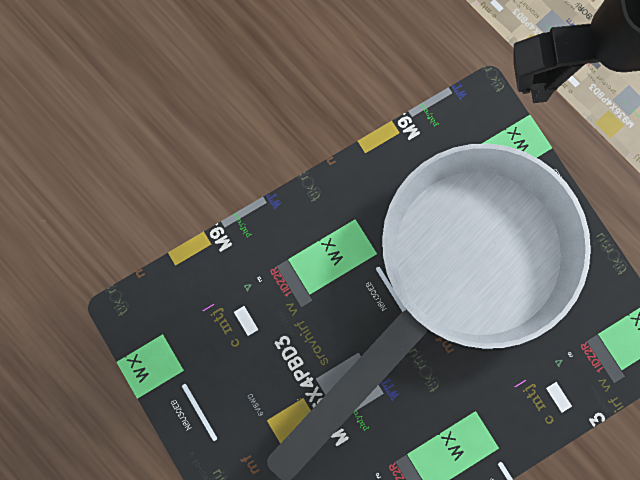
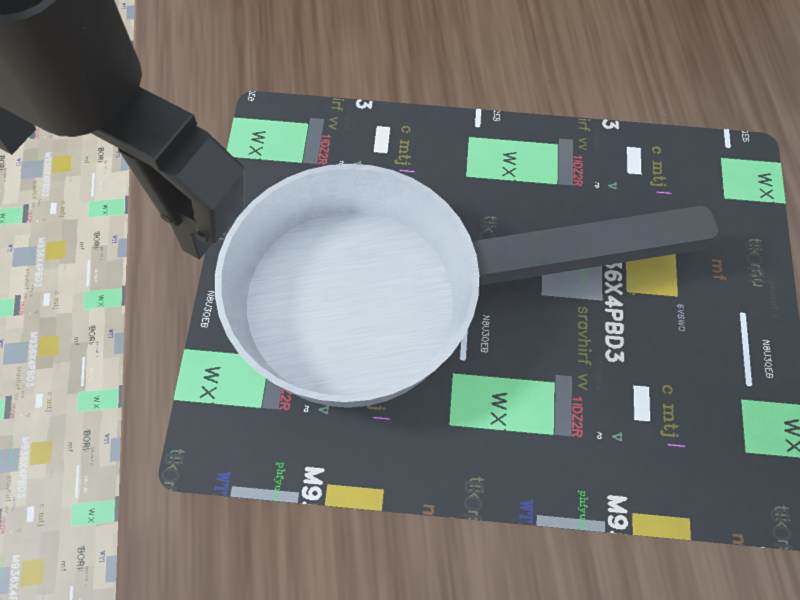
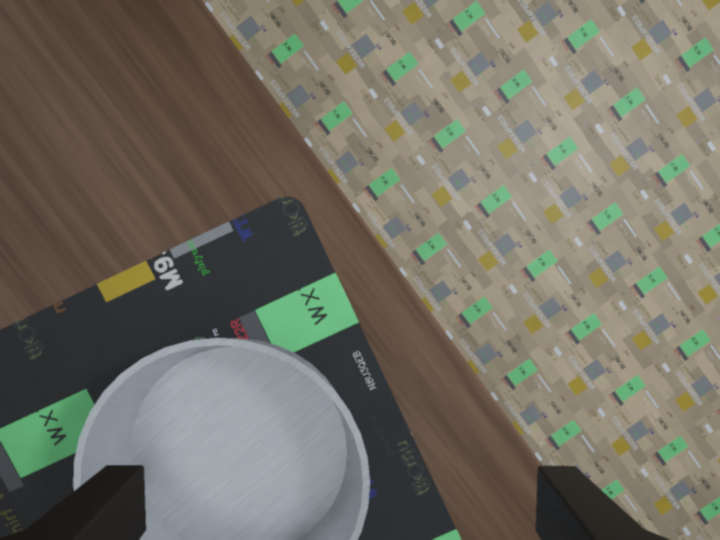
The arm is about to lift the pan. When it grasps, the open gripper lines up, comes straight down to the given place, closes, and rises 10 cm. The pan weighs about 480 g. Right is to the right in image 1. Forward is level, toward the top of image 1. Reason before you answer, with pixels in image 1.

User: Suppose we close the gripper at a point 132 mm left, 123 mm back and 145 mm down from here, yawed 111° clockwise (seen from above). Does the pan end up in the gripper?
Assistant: Open fingertips: [364, 374] and [392, 259]
Their height above the table: 24 mm
Way in: a finger hits the pan at [383, 252].
Answer: No.
